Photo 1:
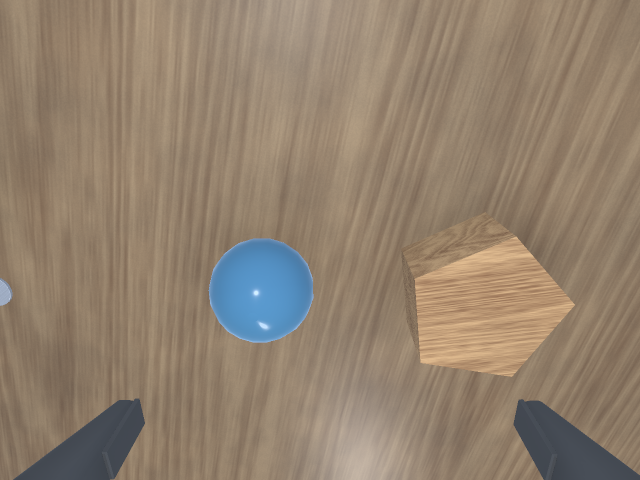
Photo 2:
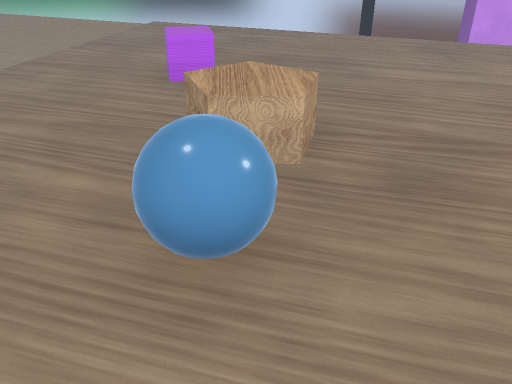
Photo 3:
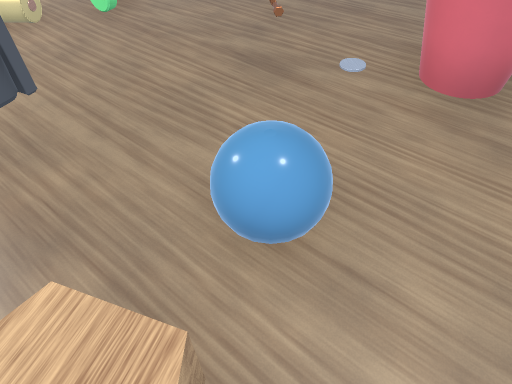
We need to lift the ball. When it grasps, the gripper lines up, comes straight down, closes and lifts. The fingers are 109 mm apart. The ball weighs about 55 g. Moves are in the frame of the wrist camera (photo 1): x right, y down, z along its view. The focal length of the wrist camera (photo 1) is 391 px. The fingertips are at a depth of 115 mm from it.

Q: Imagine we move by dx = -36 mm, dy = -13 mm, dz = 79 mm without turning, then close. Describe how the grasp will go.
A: It slips out of the fingers as they lift.
